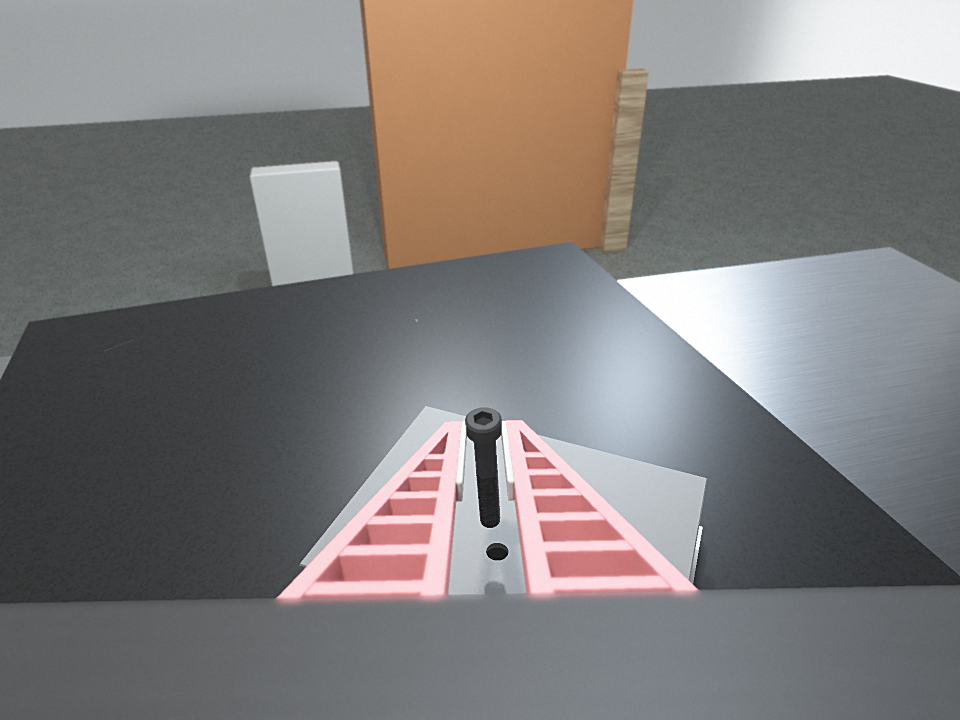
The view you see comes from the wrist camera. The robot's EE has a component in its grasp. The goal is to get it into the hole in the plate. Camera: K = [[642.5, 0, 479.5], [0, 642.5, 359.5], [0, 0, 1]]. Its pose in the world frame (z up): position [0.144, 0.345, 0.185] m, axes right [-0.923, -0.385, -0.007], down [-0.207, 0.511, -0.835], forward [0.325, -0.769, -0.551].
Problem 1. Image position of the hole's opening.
[497, 551]
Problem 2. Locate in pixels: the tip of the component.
[490, 520]
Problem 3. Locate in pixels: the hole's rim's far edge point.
[497, 542]
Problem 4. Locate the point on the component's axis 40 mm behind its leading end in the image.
[483, 421]
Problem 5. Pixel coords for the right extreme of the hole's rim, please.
[508, 551]
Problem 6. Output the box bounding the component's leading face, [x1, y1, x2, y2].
[480, 512, 500, 528]
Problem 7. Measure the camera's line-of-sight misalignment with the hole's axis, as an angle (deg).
40°
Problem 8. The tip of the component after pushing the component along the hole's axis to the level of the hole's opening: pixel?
[490, 548]
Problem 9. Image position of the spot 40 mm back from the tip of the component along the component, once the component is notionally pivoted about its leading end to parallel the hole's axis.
[490, 411]
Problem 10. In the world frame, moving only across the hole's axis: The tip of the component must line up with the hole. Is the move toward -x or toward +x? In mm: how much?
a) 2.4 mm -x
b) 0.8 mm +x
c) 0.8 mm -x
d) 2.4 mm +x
a
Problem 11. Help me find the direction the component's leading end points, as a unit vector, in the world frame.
[-0.01, -0.10, -0.99]
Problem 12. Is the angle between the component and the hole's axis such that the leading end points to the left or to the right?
right
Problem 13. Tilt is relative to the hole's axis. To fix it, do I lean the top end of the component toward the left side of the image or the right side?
Right side
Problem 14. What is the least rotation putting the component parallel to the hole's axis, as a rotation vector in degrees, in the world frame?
[6, 0, 0]
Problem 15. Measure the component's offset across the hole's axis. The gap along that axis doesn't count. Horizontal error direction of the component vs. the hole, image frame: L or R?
L
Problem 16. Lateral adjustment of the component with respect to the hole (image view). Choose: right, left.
Right
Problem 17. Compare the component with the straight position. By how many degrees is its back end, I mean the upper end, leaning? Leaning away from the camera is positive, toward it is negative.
-5°
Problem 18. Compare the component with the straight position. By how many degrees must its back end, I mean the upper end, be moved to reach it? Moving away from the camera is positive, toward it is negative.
+5°
